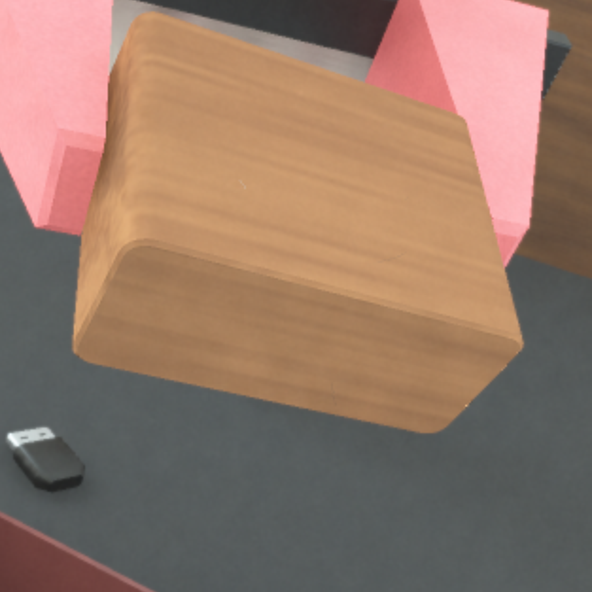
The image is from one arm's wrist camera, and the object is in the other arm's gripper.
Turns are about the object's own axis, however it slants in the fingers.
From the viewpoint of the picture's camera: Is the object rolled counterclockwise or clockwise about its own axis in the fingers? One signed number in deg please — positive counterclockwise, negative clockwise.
-6
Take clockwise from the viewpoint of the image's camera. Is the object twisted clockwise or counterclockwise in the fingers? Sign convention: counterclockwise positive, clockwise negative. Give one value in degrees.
-6
